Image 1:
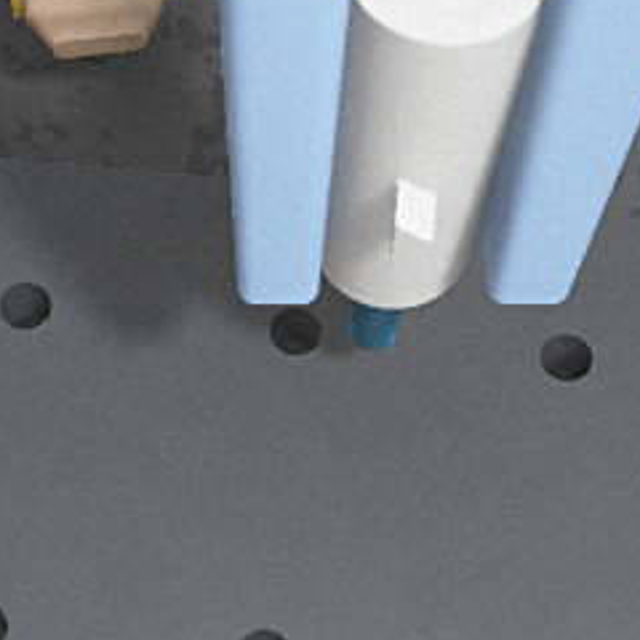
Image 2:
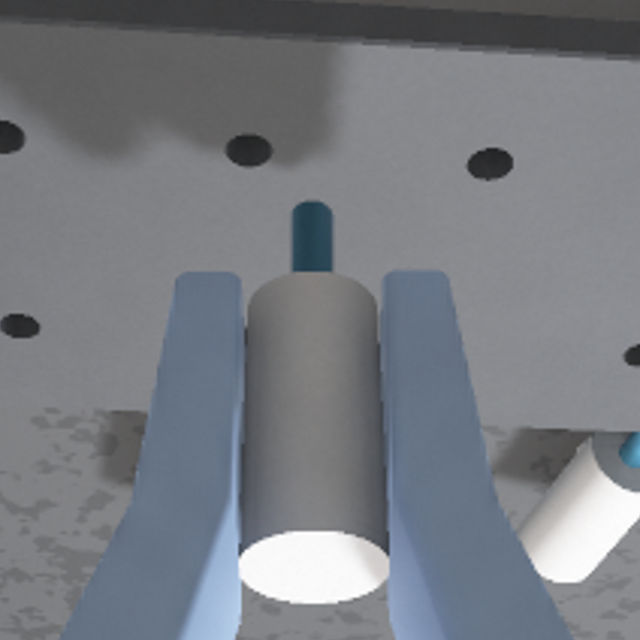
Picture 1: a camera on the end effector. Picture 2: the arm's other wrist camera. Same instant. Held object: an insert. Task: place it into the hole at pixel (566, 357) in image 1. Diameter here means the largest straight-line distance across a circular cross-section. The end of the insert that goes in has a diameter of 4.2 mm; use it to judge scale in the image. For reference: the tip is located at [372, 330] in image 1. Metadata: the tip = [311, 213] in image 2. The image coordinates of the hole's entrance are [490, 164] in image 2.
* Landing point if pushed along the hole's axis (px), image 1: [365, 365]
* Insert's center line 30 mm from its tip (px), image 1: [425, 68]

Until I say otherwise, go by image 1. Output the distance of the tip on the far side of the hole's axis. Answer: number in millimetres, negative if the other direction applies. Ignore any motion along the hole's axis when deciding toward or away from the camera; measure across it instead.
-6.7

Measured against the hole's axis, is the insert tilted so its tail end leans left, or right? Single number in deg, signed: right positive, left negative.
-1
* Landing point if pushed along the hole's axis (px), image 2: [311, 173]
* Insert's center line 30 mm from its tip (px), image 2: [313, 474]
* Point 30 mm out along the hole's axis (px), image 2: [520, 412]
